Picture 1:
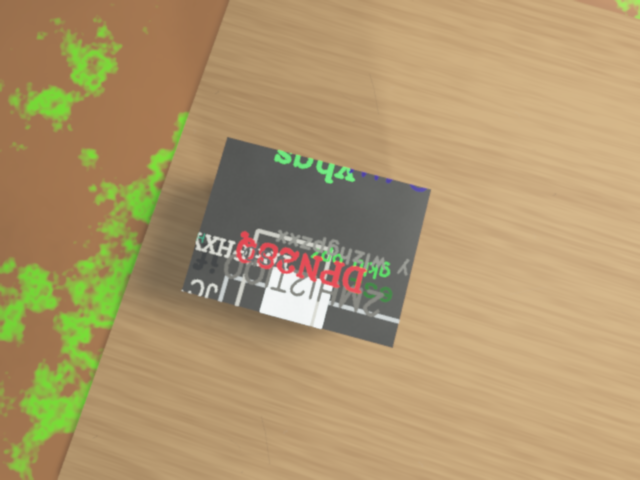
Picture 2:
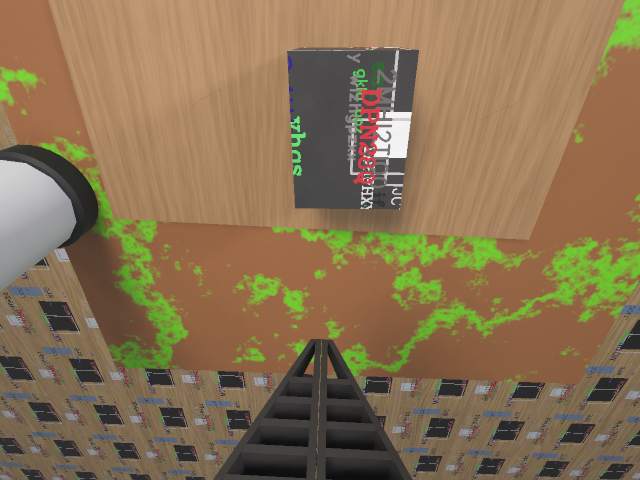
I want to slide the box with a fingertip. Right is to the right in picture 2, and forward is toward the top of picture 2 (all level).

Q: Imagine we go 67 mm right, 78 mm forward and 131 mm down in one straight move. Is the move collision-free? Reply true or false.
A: true
